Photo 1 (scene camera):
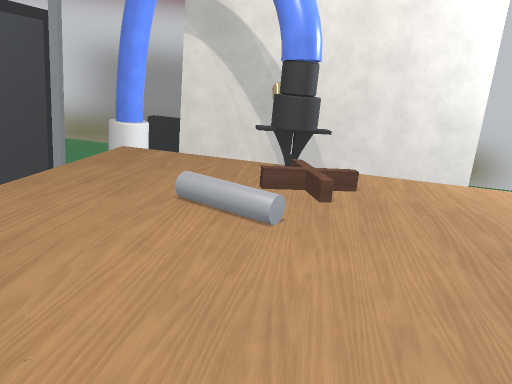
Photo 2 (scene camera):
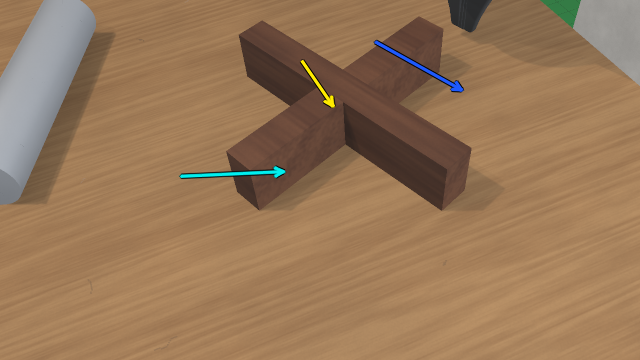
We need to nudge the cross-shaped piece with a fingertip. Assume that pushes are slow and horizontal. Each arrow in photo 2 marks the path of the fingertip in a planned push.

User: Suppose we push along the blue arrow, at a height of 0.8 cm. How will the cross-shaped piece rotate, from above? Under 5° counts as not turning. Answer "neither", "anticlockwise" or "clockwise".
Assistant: clockwise
